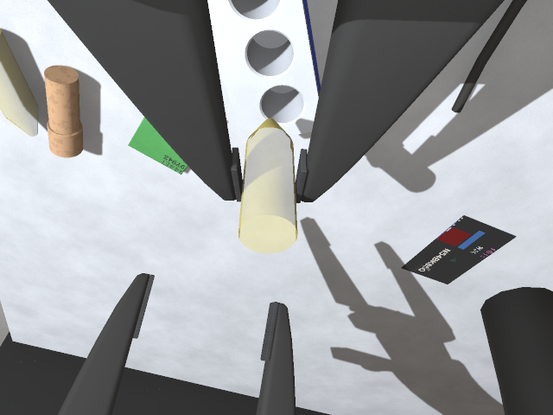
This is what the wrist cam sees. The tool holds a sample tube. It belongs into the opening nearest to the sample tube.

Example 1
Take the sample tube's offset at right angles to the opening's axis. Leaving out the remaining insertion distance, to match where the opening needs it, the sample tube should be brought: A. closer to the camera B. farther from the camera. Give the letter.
B
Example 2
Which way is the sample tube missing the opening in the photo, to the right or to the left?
It's missing it to the left.
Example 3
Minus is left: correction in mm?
6.5 mm
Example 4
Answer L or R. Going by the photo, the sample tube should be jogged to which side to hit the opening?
R
